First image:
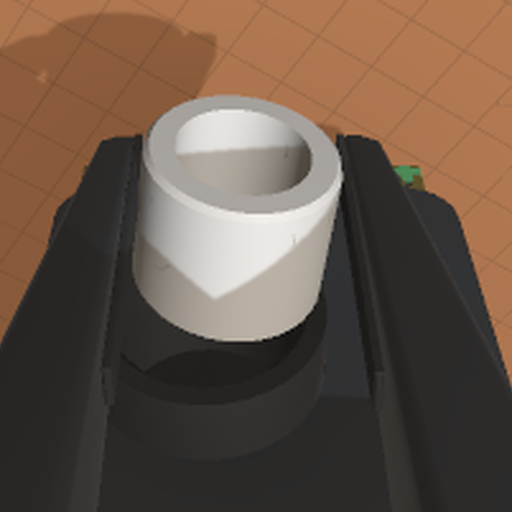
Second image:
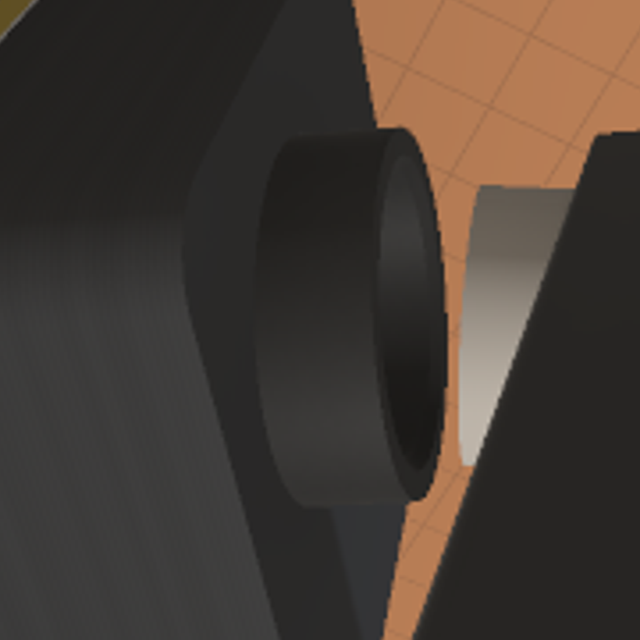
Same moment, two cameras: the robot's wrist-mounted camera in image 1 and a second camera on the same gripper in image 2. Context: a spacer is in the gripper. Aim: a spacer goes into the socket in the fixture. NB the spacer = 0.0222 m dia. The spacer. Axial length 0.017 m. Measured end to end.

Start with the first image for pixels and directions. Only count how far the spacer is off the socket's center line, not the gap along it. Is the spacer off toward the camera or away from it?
away

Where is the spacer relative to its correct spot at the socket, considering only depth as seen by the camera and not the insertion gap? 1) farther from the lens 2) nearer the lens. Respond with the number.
1

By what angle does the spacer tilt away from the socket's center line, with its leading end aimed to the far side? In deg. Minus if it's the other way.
1.0

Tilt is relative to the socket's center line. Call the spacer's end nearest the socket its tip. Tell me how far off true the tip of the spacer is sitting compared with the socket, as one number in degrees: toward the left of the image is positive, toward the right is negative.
7.3°

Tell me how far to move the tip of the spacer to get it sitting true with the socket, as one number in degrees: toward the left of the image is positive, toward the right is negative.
-7.3°

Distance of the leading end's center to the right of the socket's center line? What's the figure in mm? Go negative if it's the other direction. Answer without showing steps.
2.8
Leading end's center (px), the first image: [226, 267]
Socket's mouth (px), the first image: [203, 304]
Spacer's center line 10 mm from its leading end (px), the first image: [235, 201]
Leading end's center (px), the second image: [474, 322]
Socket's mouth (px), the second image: [414, 309]
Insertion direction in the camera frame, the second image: [-0.99, 0.08, 0.11]
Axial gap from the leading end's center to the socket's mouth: 4.3 mm
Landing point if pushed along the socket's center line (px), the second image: [422, 325]
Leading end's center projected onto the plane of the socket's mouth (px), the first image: [226, 295]

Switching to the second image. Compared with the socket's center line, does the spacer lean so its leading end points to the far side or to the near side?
Near side

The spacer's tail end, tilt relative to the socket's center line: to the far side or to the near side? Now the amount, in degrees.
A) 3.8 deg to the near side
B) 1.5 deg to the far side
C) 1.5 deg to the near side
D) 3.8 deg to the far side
D
